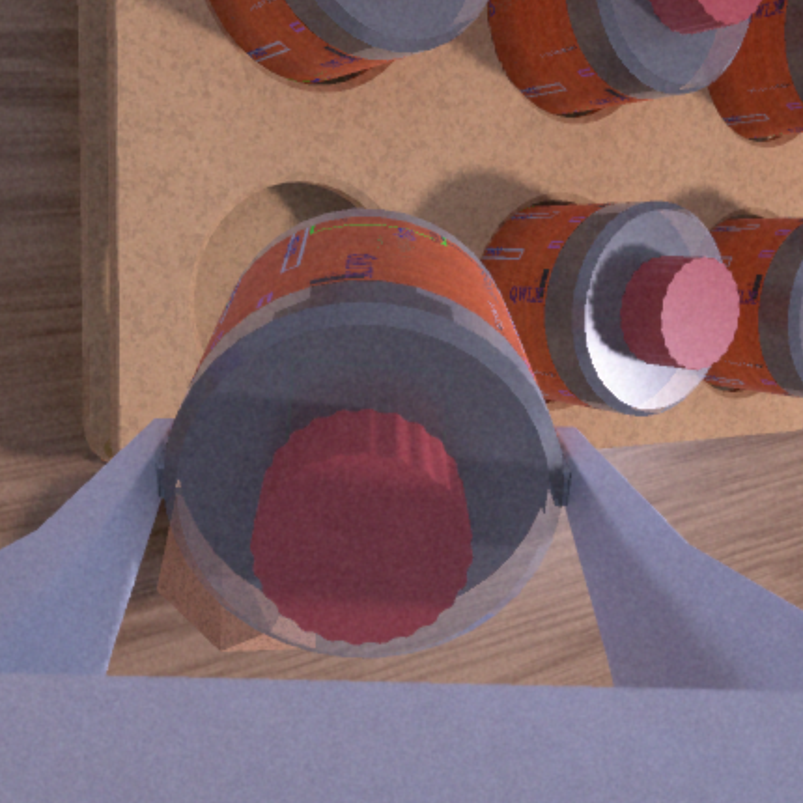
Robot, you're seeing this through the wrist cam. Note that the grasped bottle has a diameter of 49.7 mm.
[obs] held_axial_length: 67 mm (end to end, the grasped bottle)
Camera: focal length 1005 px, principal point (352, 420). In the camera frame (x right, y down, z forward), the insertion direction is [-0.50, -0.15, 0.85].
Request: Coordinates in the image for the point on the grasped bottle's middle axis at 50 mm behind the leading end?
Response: (362, 482)
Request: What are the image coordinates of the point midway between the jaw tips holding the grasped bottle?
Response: (363, 434)
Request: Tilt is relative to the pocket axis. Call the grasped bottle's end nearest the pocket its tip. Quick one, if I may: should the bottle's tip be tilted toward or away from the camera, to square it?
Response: Toward
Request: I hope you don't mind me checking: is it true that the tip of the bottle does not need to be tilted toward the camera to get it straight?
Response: No
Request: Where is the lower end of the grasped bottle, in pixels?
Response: (365, 349)
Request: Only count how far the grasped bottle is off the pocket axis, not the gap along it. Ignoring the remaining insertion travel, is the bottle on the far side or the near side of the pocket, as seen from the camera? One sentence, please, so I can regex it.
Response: It is on the near side.
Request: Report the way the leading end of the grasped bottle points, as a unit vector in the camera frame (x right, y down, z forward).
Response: [0.02, -0.40, 0.92]
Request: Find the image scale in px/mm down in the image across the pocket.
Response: 4.5
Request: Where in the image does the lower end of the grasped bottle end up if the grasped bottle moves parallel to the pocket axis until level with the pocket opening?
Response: (245, 328)
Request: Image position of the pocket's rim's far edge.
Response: (405, 316)
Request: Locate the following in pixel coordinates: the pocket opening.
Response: (308, 301)
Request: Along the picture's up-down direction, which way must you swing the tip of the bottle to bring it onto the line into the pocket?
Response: Downward
